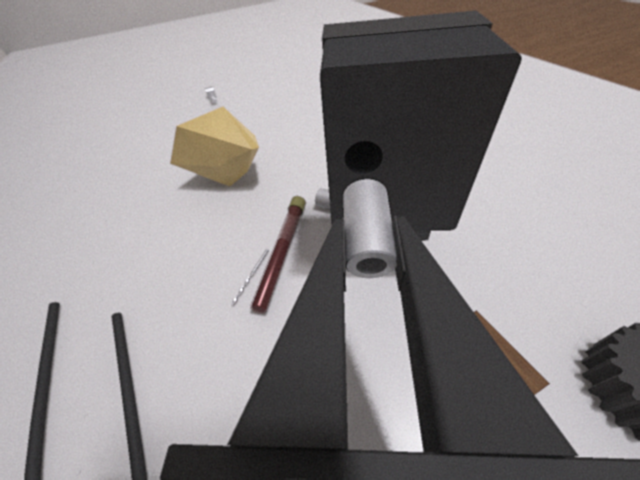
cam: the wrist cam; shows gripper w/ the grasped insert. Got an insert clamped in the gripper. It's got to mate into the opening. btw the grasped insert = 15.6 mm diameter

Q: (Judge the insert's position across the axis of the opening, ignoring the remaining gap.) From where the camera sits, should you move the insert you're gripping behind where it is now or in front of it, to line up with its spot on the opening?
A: Behind

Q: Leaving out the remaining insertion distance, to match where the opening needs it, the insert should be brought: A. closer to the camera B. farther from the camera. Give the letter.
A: B

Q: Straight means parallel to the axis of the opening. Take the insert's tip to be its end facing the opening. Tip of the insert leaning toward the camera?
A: Yes

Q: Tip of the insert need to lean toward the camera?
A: No
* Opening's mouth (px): (363, 158)
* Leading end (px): (364, 196)
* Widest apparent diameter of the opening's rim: 39 px
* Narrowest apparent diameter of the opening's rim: 33 px
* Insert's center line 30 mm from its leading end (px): (371, 266)
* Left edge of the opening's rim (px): (344, 160)
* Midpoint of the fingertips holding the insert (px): (368, 228)
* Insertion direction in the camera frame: [0.05, -0.75, 0.65]
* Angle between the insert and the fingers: 0°
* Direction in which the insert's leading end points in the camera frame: [0.03, -0.80, 0.60]
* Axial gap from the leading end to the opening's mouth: 26 mm
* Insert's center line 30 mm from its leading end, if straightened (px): (370, 262)
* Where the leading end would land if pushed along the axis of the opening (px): (361, 156)
